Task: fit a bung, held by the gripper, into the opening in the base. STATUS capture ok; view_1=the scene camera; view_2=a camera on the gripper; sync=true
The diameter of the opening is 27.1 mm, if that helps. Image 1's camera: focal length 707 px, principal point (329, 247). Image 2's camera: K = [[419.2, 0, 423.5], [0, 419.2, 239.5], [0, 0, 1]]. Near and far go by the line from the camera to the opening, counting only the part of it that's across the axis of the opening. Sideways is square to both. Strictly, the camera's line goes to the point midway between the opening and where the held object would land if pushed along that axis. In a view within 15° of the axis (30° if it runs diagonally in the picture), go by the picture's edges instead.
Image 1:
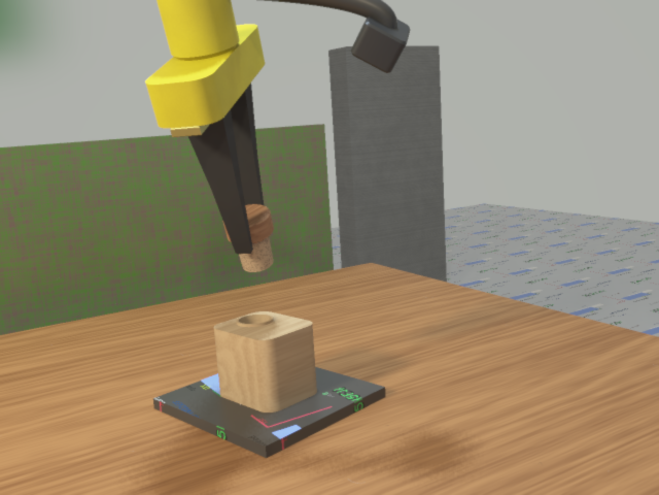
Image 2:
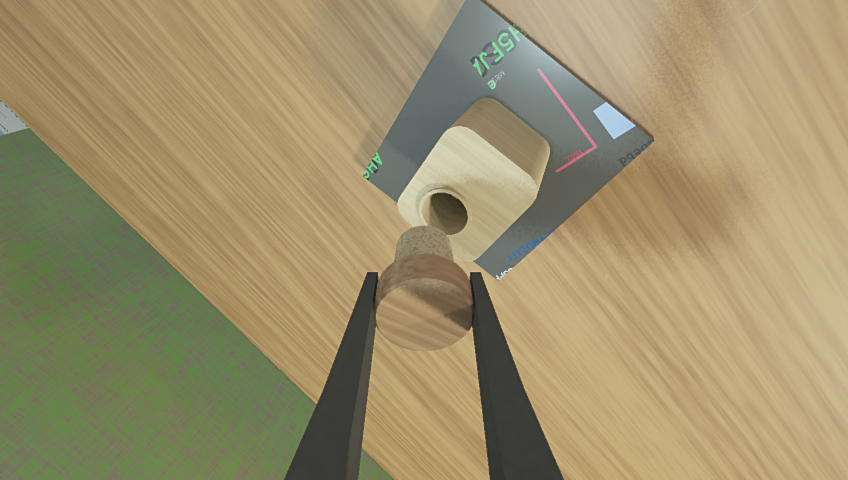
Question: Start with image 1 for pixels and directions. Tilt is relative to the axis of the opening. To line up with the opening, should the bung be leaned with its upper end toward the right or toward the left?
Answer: Its upper end should be leaned toward the right.
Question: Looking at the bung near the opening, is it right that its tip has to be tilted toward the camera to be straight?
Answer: Yes
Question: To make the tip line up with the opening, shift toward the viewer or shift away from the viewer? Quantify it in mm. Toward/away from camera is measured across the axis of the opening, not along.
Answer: Away, 7.9 mm
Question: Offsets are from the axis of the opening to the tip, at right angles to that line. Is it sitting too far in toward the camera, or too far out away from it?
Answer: Too far in toward the camera
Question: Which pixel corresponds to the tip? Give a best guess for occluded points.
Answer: (258, 263)
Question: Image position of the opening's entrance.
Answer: (254, 318)
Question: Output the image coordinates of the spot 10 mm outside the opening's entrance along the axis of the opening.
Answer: (253, 307)
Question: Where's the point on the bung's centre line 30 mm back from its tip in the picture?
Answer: (250, 231)
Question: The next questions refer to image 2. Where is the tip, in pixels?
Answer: (423, 248)
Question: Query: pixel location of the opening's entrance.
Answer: (444, 214)
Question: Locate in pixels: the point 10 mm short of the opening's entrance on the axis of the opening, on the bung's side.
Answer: (438, 222)
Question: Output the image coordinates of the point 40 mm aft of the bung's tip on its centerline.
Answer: (423, 310)
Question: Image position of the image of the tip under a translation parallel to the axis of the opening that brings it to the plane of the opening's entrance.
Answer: (454, 202)
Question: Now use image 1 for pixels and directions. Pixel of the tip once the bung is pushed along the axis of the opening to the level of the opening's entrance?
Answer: (262, 320)
